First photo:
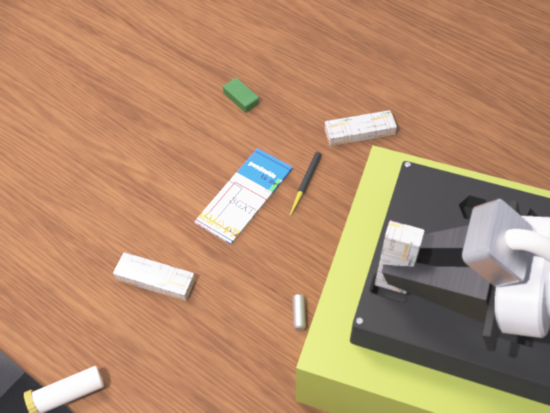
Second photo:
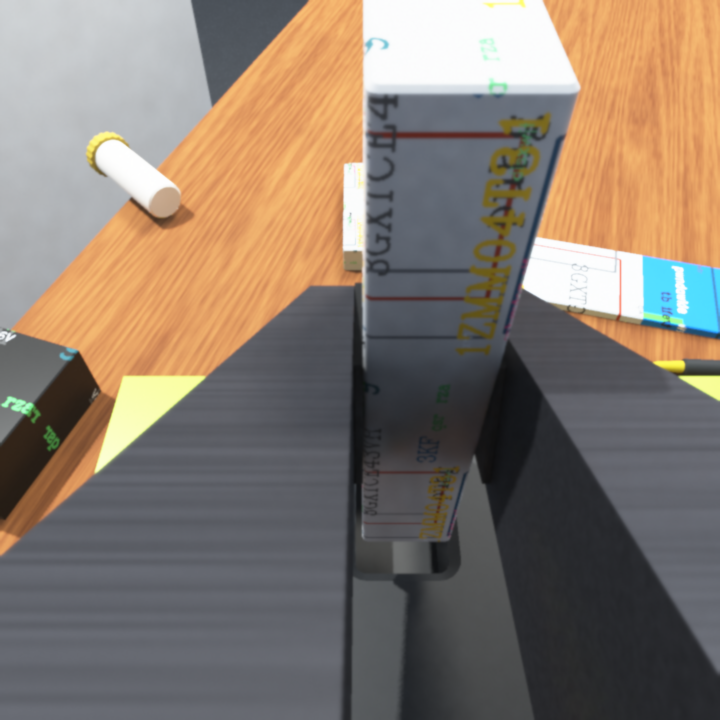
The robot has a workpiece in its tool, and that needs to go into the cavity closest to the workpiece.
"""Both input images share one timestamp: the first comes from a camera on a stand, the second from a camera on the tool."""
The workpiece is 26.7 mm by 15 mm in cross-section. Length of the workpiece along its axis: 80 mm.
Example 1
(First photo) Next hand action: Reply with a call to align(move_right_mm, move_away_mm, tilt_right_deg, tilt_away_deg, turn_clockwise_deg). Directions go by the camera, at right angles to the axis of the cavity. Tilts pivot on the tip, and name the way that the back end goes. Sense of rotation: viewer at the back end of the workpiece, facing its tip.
align(-0.5, 0.0, 0, 0, 0)

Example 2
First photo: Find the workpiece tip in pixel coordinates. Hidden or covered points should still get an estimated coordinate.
[392, 282]

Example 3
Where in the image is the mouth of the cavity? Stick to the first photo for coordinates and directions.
[390, 287]

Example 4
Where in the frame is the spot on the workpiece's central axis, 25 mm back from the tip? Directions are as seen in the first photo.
[396, 267]

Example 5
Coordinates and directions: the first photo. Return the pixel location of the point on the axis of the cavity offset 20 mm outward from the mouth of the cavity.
[393, 276]

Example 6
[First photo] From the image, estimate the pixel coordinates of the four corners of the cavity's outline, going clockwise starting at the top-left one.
[376, 274], [409, 283], [404, 301], [371, 291]

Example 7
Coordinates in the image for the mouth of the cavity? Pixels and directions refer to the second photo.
[399, 495]

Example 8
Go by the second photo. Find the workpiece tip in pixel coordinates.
[402, 472]

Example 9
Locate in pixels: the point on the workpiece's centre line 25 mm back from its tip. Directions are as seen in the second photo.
[411, 393]

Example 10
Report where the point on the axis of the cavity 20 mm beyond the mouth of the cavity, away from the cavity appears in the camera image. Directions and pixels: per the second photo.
[405, 443]

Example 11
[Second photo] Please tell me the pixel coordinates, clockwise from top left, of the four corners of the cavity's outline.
[355, 432], [438, 432], [451, 569], [354, 569]

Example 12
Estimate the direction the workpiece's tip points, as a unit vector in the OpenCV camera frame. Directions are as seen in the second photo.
[0.00, 0.62, 0.78]

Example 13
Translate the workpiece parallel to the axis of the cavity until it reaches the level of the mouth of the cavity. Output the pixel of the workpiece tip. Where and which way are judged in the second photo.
[399, 498]

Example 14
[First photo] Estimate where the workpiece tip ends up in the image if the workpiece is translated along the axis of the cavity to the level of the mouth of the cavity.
[391, 287]
